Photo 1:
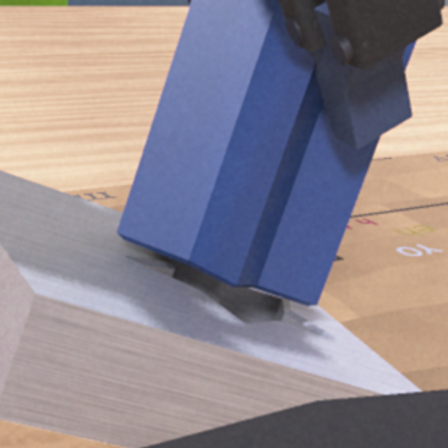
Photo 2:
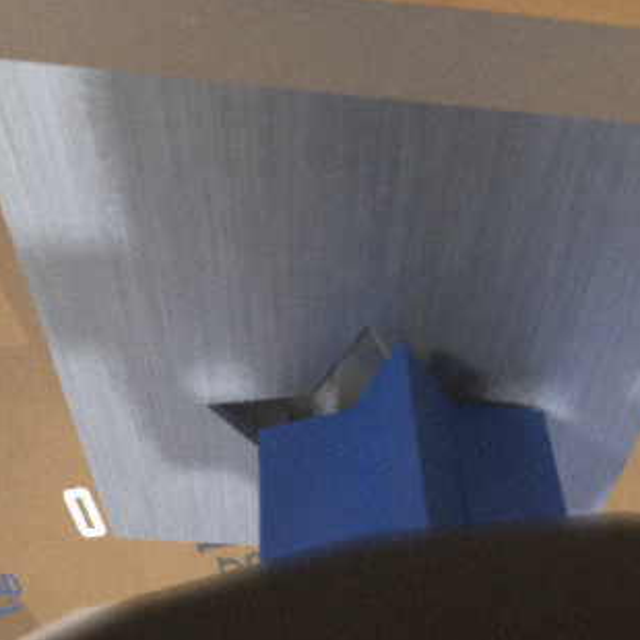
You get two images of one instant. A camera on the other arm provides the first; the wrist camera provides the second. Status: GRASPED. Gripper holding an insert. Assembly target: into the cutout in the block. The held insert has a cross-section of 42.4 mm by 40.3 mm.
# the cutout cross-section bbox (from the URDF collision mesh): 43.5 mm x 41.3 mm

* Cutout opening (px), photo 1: (234, 291)
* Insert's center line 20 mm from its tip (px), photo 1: (246, 171)
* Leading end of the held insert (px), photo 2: (400, 447)
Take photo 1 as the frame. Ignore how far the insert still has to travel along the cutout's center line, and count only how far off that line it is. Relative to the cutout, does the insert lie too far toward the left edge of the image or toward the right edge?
It lies too far toward the left edge.
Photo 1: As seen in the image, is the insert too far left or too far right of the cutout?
Too far left
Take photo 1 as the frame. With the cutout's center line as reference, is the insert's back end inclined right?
No
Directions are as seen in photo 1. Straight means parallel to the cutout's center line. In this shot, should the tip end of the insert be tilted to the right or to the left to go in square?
It should be tilted to the left.
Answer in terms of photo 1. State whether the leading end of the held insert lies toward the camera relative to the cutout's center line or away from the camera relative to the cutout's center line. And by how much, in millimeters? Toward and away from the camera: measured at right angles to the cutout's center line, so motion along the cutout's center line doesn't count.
Away, 4 mm
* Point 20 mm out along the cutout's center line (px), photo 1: (272, 196)
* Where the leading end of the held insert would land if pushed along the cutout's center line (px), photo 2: (400, 439)
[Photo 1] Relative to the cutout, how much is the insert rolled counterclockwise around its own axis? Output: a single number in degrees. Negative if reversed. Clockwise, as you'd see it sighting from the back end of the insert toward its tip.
5
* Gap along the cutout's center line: 2 mm
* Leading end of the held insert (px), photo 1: (212, 268)
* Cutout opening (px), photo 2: (359, 450)
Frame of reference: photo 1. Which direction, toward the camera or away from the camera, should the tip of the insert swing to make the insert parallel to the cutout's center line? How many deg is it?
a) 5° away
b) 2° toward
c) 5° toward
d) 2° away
a
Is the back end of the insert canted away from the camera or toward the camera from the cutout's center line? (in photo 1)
Away
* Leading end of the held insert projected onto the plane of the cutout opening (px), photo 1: (209, 276)
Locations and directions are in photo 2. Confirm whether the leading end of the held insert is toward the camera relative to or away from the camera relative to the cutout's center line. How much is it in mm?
Toward, 3 mm
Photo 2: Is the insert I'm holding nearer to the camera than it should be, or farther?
It's nearer than it should be.
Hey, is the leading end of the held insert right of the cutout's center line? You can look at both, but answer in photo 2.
Yes
